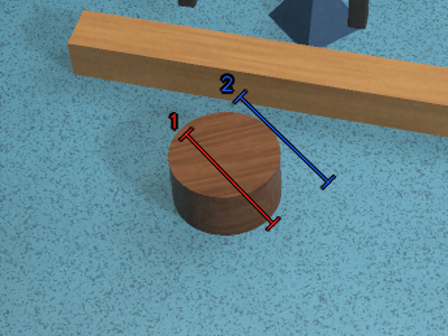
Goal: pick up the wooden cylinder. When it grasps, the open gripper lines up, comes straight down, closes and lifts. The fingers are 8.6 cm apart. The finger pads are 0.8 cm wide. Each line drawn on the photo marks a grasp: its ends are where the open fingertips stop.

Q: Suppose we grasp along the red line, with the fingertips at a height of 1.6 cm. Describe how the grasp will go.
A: It's held firmly, and lifts cleanly.
